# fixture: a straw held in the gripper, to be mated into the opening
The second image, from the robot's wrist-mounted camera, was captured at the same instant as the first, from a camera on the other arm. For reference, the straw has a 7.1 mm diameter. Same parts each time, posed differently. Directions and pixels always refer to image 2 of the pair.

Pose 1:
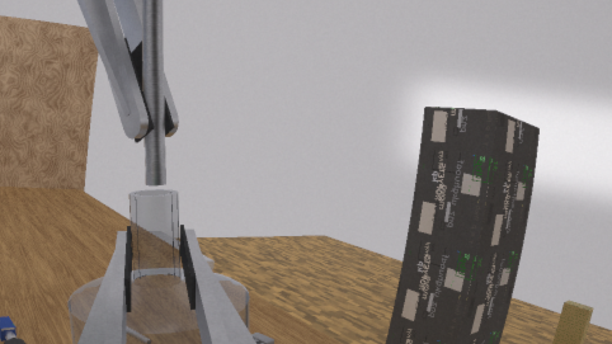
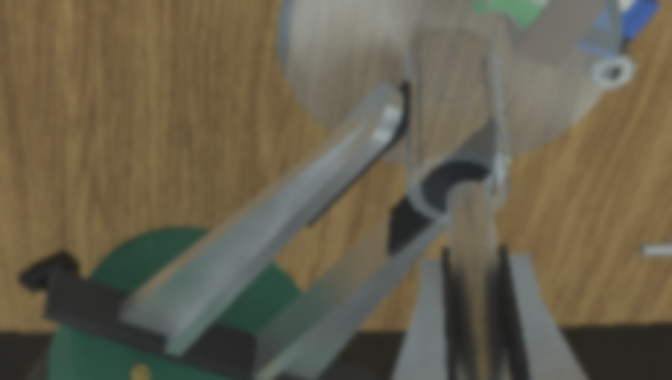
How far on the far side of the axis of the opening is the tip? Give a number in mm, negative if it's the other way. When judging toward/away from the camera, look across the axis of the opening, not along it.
-0.6
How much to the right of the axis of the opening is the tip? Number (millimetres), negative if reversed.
1.6
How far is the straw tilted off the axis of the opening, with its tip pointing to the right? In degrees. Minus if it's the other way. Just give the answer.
0

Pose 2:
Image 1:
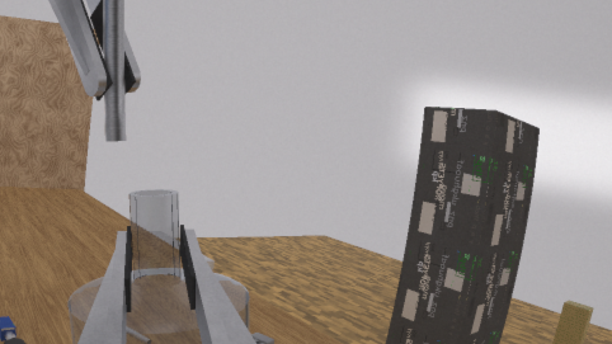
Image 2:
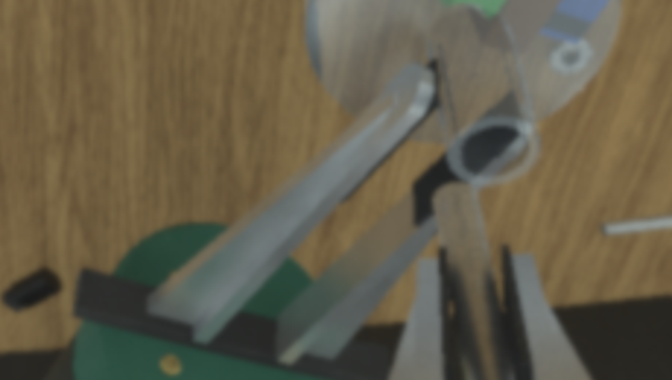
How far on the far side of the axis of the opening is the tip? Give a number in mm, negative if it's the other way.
-9.4
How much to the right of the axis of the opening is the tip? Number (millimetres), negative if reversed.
-7.9
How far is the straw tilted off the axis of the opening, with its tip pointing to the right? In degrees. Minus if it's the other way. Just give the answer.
0

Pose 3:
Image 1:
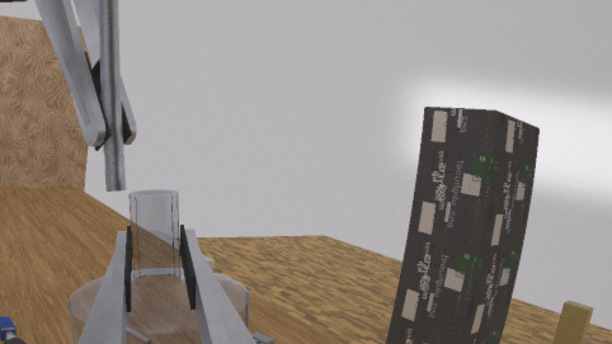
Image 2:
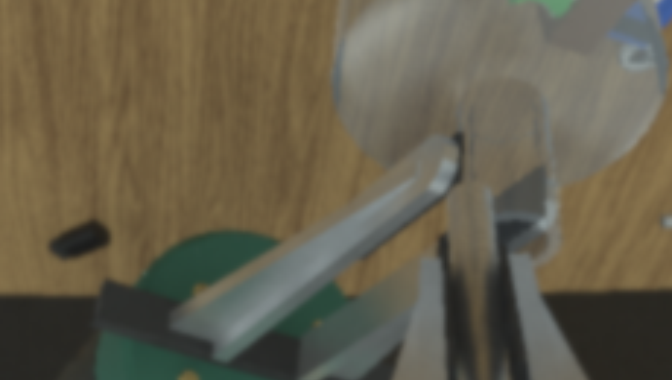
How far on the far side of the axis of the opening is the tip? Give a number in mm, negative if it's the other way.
-13.1
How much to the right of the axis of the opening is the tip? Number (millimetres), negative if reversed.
-6.5
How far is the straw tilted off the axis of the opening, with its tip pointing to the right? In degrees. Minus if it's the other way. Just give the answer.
-1

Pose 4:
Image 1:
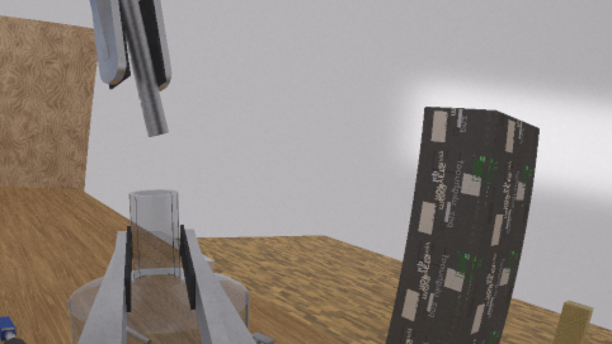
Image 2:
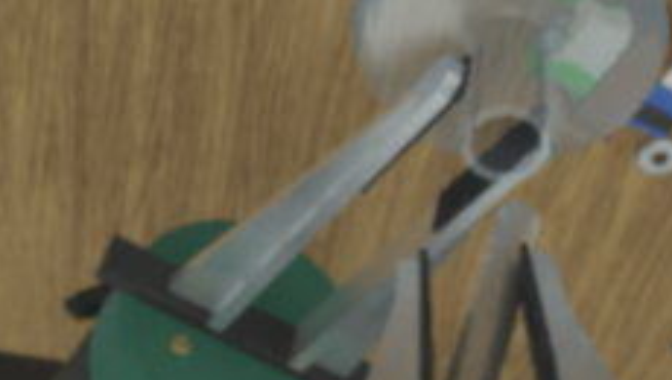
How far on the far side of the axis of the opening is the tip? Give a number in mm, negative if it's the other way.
0.8
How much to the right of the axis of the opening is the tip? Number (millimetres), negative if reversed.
2.3
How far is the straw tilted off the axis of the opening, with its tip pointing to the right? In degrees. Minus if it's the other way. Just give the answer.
8

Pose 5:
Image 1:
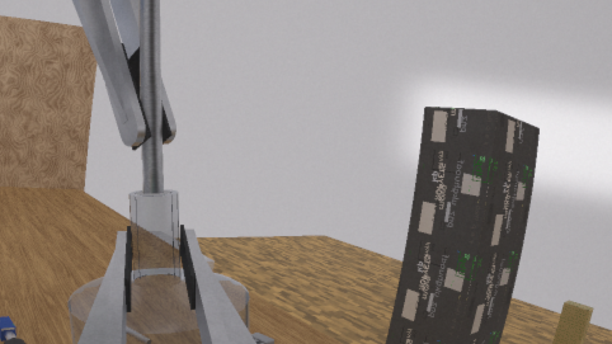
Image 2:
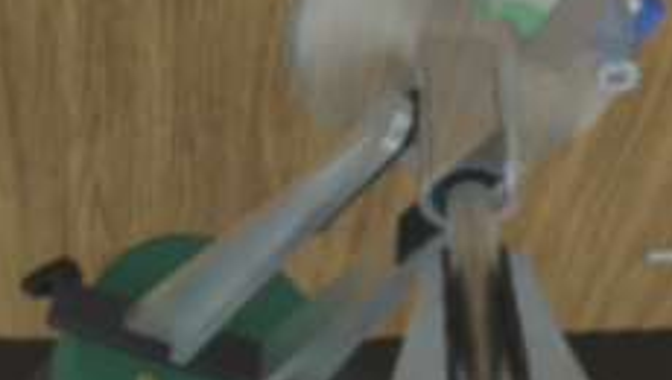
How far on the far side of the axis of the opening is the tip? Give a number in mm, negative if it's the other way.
0.0
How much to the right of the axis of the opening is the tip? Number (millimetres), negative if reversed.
0.0
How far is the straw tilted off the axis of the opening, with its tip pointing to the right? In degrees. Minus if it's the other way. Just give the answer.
0
